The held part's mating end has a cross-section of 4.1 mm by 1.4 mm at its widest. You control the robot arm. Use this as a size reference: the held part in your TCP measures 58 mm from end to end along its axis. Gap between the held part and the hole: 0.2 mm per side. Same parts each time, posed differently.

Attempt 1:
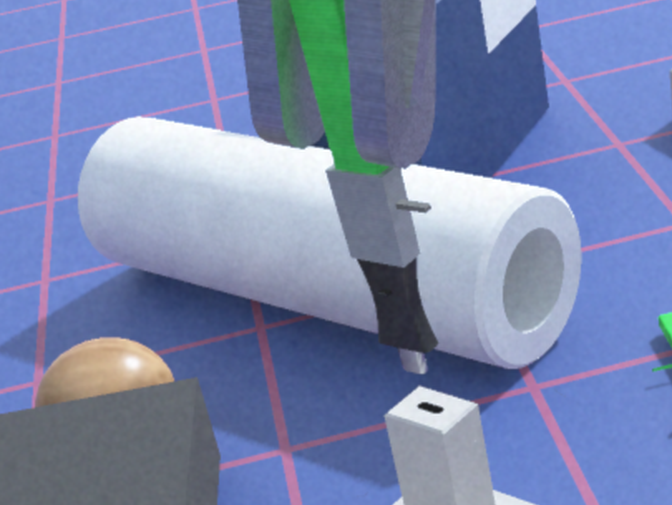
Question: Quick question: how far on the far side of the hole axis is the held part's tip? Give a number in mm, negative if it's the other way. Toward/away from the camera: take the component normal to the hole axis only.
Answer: 1
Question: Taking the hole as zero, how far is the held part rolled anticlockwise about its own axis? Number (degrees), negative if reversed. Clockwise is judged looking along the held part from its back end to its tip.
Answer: 2
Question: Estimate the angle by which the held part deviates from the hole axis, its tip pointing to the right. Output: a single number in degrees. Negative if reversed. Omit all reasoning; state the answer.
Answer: 3
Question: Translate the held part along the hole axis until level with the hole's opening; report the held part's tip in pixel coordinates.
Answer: [422, 404]

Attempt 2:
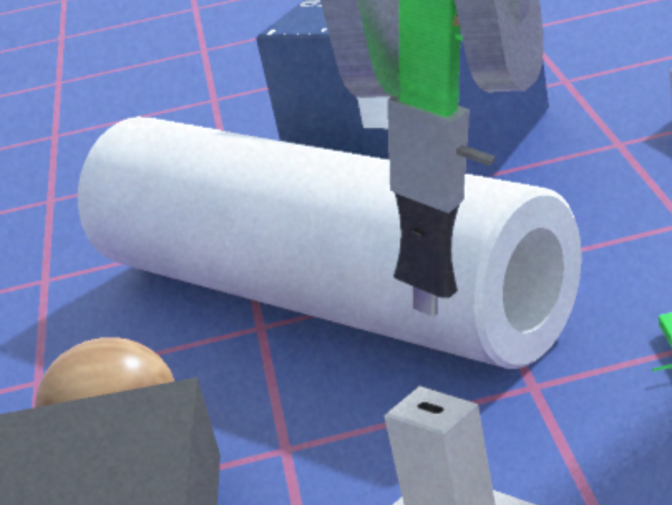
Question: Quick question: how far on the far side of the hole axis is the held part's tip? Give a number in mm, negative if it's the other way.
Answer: 2
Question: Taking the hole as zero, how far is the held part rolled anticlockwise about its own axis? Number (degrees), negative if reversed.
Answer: 4
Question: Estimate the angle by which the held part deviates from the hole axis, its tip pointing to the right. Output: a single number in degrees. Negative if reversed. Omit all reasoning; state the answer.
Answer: -9
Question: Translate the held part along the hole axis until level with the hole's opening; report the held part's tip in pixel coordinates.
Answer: [441, 397]

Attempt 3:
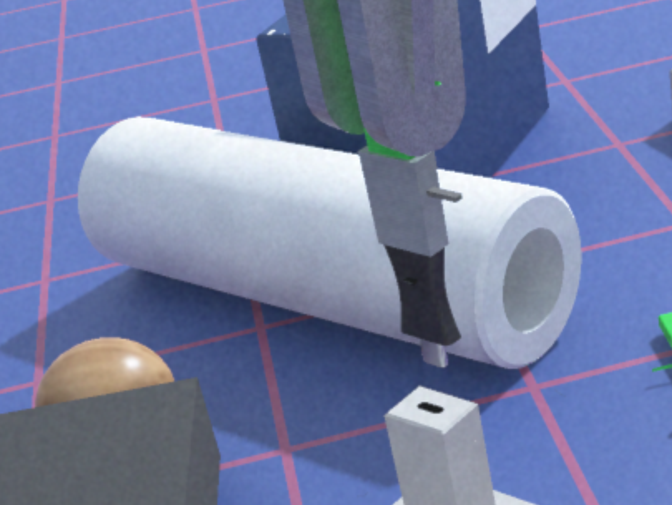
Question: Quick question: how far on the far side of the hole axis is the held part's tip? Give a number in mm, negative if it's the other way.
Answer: -2
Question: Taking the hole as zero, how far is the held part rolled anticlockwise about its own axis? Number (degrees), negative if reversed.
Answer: -2
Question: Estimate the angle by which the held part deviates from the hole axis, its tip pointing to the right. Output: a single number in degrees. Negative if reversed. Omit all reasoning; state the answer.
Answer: 0
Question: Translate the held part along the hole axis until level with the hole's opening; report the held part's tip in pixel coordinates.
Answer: [445, 412]
